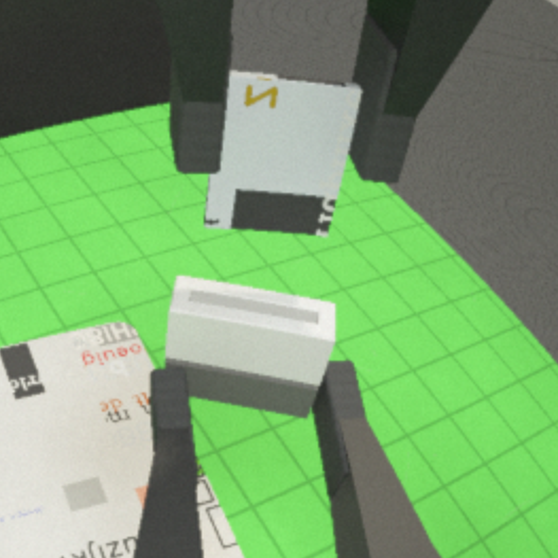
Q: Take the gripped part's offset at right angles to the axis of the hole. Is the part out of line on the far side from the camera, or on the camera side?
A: On the far side from the camera, 8.8 mm.

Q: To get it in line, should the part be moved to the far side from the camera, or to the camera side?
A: To the camera side, 8.8 mm.

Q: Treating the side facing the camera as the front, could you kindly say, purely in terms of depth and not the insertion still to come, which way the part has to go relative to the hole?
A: Toward the front

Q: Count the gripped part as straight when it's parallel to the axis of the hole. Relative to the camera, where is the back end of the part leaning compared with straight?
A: Away from the camera

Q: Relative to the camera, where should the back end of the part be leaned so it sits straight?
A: Toward the camera

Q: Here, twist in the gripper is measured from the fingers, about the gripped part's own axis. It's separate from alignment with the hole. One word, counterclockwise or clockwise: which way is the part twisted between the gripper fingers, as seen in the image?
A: clockwise

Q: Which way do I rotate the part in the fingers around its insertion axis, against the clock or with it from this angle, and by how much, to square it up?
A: Against the clock, 3°

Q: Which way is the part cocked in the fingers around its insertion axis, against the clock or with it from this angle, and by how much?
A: With the clock, 3°

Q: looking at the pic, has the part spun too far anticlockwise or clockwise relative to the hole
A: anticlockwise

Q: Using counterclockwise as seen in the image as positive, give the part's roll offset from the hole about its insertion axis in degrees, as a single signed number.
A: 10
